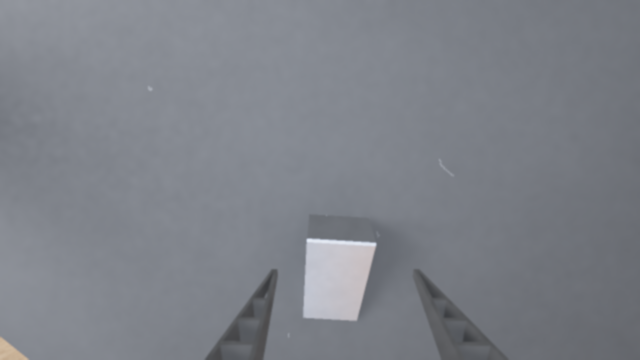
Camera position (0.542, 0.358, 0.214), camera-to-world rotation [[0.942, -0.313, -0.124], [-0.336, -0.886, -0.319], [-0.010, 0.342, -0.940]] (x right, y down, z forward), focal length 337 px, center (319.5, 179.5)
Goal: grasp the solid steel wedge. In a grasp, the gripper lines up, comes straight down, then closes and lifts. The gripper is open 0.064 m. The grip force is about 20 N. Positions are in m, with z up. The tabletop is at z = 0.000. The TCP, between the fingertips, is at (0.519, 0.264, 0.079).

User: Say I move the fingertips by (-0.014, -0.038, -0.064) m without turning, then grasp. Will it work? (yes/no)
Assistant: yes

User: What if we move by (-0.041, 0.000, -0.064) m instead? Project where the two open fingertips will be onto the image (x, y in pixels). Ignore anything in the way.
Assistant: (233, 232) and (329, 232)

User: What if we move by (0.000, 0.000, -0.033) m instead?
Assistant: (285, 237) and (398, 237)
